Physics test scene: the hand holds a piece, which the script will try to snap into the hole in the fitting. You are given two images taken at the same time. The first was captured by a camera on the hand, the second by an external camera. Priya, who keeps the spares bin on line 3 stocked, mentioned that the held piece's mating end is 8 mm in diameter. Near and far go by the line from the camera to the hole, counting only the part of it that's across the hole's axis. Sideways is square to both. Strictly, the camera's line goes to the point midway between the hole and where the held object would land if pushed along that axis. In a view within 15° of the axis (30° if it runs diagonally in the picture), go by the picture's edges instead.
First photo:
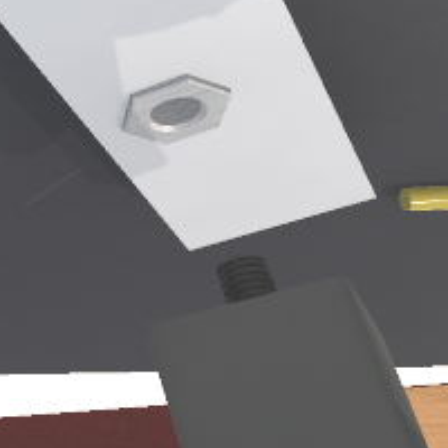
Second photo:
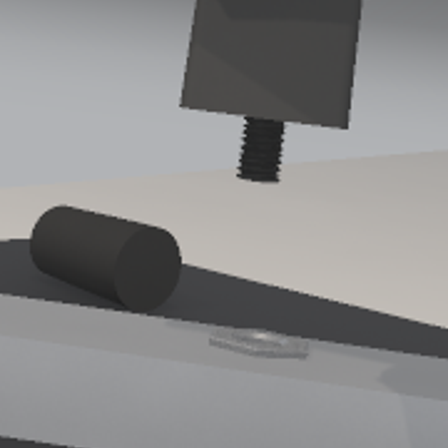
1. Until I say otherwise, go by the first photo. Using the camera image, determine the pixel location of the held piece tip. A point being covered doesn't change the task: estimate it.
[240, 264]
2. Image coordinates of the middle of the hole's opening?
[176, 115]
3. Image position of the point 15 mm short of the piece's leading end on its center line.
[272, 354]
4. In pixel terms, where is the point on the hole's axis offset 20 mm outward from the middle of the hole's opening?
[209, 211]
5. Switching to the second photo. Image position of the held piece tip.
[257, 179]
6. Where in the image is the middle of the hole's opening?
[259, 338]
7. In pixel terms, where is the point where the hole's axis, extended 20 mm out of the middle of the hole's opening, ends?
[274, 228]
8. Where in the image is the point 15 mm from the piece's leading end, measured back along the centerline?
[268, 95]
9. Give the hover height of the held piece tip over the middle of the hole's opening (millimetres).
28
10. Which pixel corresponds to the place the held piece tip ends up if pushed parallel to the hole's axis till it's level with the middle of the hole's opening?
[236, 336]
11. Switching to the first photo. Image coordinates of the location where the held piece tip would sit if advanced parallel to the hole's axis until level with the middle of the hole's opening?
[191, 123]
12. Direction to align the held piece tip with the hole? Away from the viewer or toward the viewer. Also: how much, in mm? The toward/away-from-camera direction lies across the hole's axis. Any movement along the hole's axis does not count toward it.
4 mm toward
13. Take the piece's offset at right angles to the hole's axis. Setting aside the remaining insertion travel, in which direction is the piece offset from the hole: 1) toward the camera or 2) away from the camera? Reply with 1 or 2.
2
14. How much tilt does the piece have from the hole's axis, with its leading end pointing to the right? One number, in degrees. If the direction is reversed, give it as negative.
0
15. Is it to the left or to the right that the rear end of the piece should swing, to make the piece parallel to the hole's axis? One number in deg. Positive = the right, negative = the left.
0
